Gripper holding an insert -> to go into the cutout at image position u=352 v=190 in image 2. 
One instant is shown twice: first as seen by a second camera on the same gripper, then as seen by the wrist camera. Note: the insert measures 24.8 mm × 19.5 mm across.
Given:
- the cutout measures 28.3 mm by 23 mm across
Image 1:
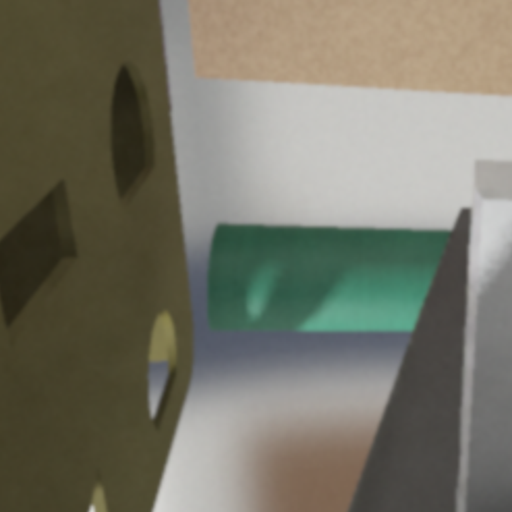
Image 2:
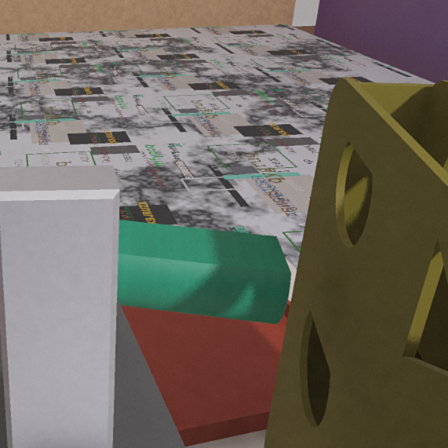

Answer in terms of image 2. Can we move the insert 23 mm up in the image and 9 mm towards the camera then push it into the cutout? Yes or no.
No. Tilt the insert's tail end 3° away from the camera, pivoting on its tip. Twist it 3° clockwise, as seen from its tail end. Then make that move, and slide it straight in.
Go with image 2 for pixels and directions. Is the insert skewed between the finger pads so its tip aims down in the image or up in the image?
down
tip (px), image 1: [216, 278]
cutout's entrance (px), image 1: [163, 370]
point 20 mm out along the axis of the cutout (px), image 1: [251, 365]
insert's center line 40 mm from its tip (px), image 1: [396, 281]
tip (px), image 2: [278, 277]
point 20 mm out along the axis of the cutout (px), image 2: [267, 185]
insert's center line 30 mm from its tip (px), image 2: [163, 264]
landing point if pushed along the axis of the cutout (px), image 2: [335, 281]
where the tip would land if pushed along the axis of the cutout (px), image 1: [148, 281]
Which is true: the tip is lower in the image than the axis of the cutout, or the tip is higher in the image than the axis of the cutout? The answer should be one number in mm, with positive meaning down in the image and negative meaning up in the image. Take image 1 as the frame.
-20
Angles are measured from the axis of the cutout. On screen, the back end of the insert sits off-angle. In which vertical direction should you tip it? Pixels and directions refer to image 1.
Up
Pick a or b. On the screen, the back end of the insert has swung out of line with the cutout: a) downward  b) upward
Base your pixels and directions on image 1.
a
